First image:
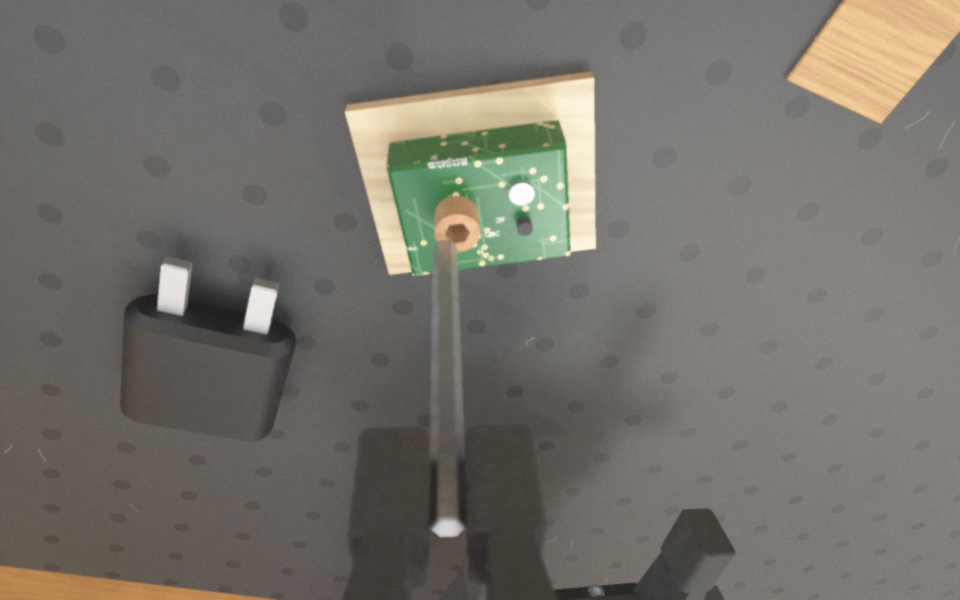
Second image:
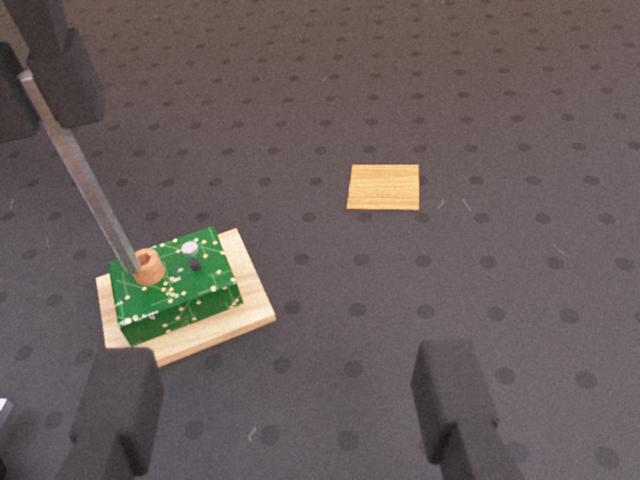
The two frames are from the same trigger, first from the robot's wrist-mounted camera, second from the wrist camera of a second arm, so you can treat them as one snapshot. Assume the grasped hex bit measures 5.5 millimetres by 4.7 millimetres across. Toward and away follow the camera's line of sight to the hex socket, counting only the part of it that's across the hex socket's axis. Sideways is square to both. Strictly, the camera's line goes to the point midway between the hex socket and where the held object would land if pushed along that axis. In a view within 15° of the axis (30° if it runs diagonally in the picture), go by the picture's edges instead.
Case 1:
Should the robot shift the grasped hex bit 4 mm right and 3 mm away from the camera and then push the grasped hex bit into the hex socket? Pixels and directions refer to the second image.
No. Turn the grasped hex bit 8.0° counterclockwise, as seen from its tail end. Then make that move, and push it straight in.
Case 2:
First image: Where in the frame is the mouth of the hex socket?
(457, 233)
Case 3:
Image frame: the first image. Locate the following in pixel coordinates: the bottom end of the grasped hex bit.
(444, 248)
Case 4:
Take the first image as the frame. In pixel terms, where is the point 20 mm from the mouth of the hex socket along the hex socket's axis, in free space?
(459, 291)
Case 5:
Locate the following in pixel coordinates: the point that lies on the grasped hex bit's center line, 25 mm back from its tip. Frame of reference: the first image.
(445, 323)
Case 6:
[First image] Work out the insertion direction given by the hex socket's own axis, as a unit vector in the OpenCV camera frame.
[-0.06, -0.64, 0.76]
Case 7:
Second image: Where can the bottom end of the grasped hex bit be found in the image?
(134, 269)
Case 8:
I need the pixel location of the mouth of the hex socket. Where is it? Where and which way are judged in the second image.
(142, 259)
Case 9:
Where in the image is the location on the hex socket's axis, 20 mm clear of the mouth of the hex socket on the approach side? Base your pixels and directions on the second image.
(120, 215)
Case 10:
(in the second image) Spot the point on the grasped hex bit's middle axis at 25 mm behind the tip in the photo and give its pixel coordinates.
(103, 213)
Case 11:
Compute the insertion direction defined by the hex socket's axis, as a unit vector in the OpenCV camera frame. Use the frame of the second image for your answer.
[0.10, 0.69, 0.71]
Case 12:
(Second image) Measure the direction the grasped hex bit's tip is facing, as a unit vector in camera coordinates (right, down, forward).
[0.10, 0.70, 0.71]
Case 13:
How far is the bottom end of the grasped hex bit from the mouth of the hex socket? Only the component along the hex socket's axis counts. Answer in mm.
0 mm
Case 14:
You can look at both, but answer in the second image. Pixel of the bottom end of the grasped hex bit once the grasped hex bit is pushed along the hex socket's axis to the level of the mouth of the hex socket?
(134, 270)
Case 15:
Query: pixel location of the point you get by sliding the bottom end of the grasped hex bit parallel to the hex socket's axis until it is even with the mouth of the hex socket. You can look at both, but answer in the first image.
(444, 247)
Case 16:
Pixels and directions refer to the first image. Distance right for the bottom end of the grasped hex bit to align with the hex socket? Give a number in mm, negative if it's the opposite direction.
+3
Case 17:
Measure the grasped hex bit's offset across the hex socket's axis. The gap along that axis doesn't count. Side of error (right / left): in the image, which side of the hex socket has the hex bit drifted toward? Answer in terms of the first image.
Left
